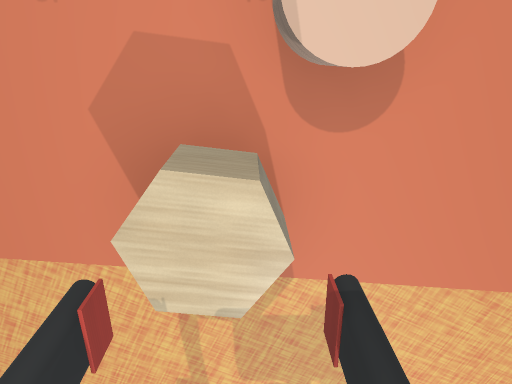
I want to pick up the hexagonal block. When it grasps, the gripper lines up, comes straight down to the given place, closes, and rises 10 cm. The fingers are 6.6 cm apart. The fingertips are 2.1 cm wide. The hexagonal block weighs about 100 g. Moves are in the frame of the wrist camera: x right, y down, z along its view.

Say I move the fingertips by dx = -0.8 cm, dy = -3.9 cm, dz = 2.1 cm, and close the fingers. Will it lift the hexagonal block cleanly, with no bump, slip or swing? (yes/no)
no
